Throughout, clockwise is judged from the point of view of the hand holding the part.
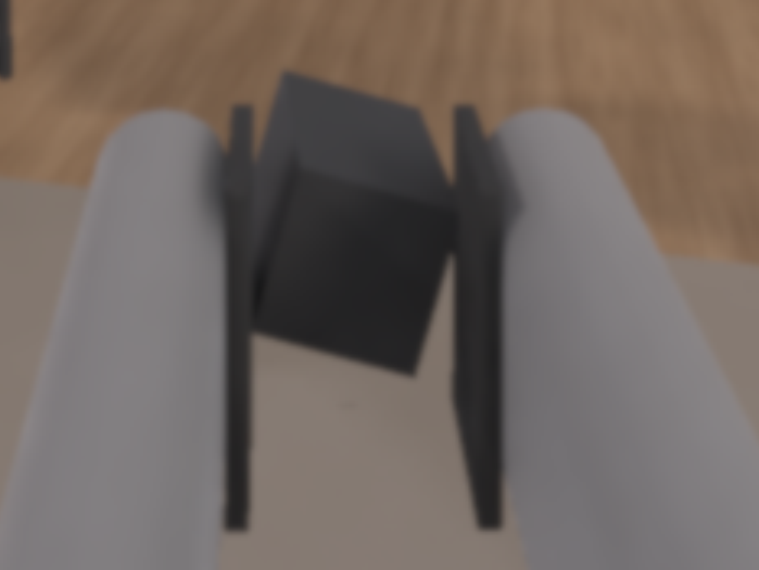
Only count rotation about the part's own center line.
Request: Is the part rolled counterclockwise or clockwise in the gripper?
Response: Clockwise
